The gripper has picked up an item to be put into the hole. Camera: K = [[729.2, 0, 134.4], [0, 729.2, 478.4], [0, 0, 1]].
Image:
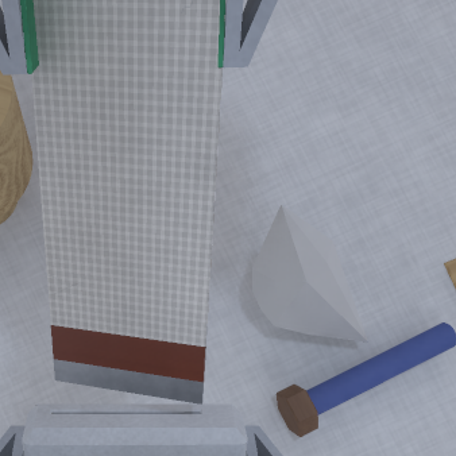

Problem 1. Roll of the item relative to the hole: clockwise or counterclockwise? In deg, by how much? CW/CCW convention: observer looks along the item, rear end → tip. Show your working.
Across its tip, its midline runs from (58, 380) to (199, 403)
Matched to the hole, that would run from (52, 391) to (201, 391)
So it's rolled about 18° clockwise
Answer: clockwise, 18°

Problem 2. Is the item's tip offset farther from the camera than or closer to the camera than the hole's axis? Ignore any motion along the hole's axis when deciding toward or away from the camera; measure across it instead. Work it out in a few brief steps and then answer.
Tip at (127, 391), hole at (125, 411)
Gap along the axis ≈ 6.3 mm
Pushed straight in, it lands at (127, 424)
Its miss has a component of 12.5 px closer to the camera
Scale that way ≈ 3.03 px/mm
Offset = 12.5 / 3.03 = 4.1 mm
Answer: closer

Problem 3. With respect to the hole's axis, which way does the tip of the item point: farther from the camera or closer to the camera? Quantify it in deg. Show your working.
Tip at (127, 391)
50 mm back along its center line: (122, 35)
If it were straight, that would be at (124, 35)
The difference has a component of 0.6 px closer to the camera
At about 0.75 px/mm, that's 0.6 / 0.75 = 0.8 mm
Its rear end leans asin(0.8 / 50) = 1° that way, so its tip points farther from the camera
Answer: farther, 1°

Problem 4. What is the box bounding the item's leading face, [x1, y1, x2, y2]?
[57, 379, 199, 404]

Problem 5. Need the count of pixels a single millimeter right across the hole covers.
5.8

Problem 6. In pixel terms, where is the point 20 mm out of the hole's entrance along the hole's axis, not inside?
(124, 302)

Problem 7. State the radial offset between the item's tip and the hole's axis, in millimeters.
4.1 mm
